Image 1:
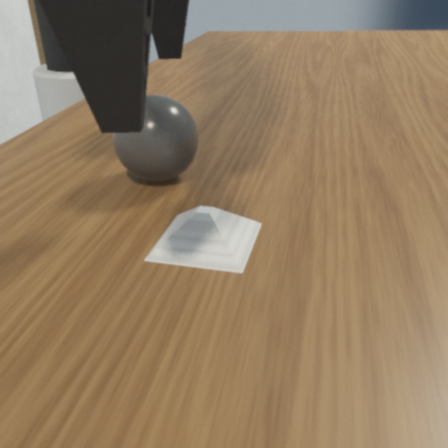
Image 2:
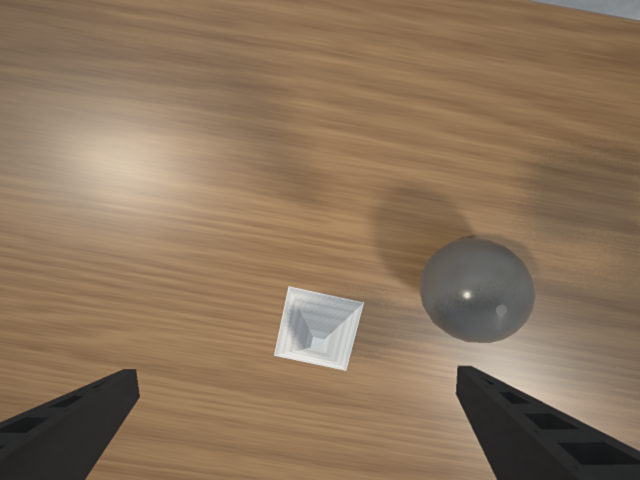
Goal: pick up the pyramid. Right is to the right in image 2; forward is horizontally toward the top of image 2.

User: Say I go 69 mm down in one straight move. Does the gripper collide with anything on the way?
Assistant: Yes
